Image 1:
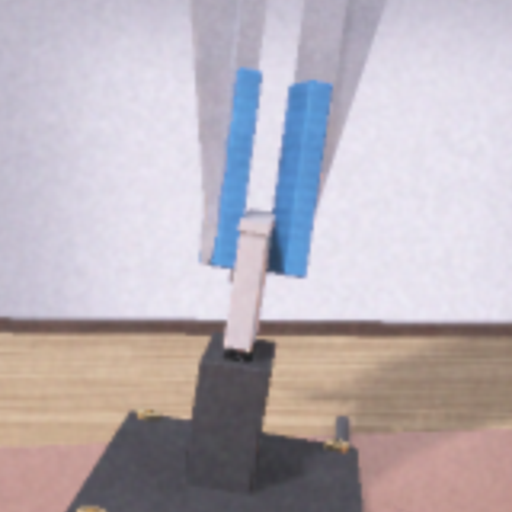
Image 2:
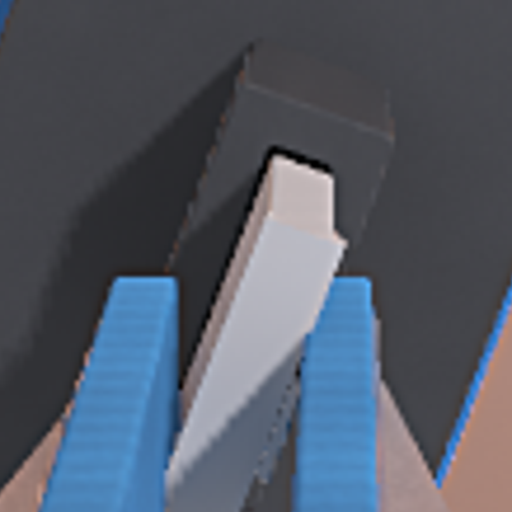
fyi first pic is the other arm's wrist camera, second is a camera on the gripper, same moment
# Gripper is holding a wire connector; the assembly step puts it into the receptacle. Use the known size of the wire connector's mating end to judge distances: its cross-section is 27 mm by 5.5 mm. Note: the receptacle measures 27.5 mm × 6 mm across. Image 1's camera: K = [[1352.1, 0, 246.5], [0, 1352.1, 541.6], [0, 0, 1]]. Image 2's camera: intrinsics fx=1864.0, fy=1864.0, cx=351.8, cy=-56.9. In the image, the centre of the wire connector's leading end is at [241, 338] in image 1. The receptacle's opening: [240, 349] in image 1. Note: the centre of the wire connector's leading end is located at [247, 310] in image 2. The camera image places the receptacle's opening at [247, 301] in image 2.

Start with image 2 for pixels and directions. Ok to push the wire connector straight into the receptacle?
Yes. It's lined up and straight, so slide it straight in.
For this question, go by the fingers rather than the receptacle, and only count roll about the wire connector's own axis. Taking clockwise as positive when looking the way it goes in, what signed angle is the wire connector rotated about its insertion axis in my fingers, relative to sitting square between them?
21.3°
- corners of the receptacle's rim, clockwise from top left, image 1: [230, 337], [257, 341], [251, 364], [221, 359]
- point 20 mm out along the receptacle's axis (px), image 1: [255, 255]
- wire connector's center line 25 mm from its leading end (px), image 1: [259, 219]
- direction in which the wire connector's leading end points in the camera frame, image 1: [-0.15, 0.94, 0.32]
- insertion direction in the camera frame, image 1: [-0.15, 0.94, 0.31]
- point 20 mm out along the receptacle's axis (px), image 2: [234, 377]
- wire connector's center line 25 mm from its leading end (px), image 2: [234, 411]
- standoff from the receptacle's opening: 0.2 cm
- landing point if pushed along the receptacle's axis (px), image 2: [248, 302]
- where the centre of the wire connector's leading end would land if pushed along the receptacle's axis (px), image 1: [239, 349]
